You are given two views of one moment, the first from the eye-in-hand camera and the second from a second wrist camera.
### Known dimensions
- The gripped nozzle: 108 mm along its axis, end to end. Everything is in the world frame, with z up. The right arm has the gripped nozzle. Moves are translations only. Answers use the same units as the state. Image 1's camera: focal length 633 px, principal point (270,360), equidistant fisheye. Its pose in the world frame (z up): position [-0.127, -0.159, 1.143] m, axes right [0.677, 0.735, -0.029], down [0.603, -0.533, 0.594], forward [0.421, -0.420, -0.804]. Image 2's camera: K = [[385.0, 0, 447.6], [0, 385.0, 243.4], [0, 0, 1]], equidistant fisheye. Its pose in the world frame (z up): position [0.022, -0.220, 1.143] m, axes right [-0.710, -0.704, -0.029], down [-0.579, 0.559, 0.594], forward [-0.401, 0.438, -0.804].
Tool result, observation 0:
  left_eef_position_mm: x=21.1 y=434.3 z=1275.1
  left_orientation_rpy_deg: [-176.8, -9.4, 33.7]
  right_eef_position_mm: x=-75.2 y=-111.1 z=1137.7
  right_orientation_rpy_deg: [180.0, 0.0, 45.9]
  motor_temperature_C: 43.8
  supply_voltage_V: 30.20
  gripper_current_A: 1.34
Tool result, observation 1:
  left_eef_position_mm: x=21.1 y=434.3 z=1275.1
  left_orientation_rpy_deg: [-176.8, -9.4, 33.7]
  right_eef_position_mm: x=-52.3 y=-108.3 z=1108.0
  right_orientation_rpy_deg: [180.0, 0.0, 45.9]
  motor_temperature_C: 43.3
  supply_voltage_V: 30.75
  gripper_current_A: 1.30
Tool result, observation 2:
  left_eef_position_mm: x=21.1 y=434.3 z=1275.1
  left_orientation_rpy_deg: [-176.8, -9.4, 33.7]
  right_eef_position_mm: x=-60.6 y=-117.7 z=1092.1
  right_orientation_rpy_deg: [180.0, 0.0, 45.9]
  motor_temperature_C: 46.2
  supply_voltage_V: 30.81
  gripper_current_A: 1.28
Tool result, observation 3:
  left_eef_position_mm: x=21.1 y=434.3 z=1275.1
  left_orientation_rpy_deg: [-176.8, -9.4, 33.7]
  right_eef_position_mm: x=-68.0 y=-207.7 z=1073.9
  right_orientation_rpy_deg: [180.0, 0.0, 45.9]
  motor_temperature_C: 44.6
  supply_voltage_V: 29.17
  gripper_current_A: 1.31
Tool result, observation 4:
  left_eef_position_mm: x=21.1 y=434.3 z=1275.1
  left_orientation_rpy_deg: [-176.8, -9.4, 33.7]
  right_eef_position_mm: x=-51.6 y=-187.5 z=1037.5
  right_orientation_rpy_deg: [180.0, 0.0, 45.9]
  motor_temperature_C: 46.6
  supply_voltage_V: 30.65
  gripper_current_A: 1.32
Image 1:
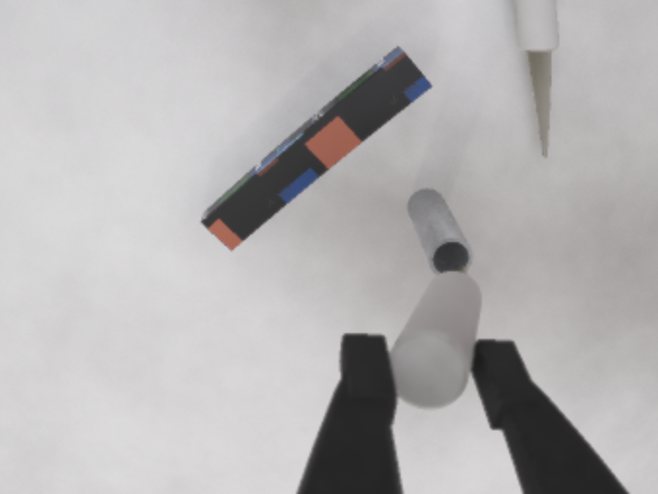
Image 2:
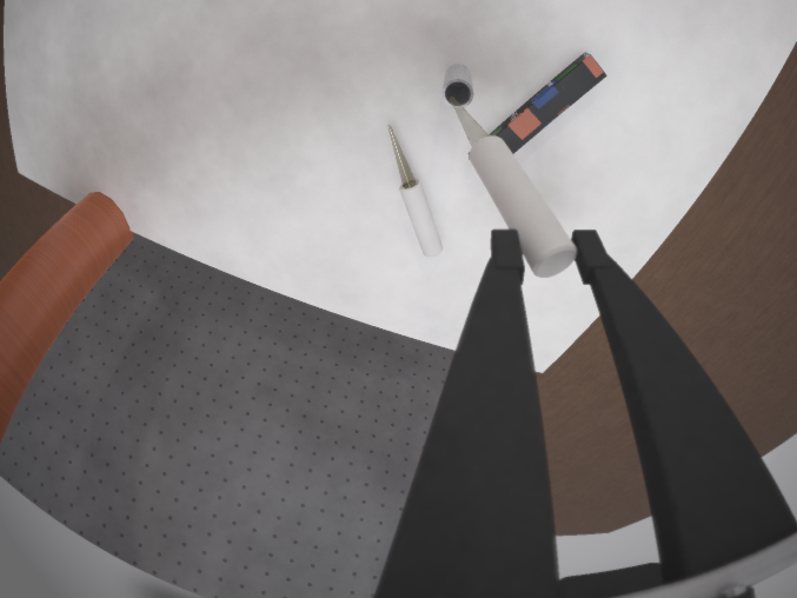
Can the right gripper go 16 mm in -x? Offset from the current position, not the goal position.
x=-16.0 y=0.0 z=0.0
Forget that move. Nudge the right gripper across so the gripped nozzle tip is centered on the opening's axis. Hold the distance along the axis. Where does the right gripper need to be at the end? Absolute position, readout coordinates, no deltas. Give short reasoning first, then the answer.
Now at x=-51.6 y=-187.5 z=1037.5
Move by x=-2.0 y=-2.3 z=0.0
x: -51.6 - 2.0 = -53.6
y: -187.5 - 2.3 = -189.8
z: 1037.5 + 0.0 = 1037.5
Answer: x=-53.6 y=-189.8 z=1037.5
